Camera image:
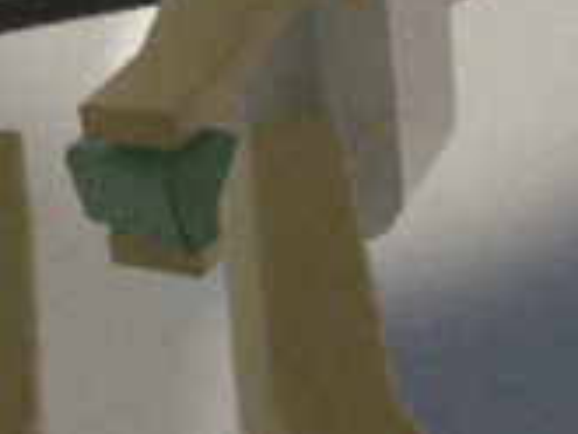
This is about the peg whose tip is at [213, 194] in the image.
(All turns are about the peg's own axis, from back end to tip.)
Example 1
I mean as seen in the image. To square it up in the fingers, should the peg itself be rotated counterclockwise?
No
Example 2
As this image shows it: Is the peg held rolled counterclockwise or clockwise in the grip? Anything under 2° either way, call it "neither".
Counterclockwise
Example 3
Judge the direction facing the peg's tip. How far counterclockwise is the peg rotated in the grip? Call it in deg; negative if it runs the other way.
+7
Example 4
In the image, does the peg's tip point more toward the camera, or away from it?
Toward
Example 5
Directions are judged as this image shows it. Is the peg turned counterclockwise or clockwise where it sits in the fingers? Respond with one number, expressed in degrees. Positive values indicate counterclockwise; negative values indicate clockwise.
+7
